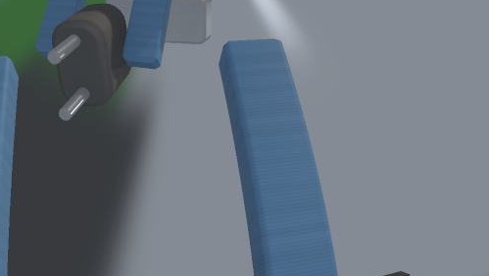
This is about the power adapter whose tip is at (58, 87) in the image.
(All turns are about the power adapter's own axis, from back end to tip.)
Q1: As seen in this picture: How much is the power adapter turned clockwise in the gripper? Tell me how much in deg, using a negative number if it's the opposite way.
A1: -8
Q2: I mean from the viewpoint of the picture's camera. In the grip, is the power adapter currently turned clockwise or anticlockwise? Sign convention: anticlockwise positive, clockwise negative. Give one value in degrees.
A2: 8
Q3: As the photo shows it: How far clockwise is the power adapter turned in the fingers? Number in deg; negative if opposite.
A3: -8
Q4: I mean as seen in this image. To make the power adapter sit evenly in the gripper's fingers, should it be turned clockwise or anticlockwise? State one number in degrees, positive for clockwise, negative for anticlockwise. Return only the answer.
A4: 8
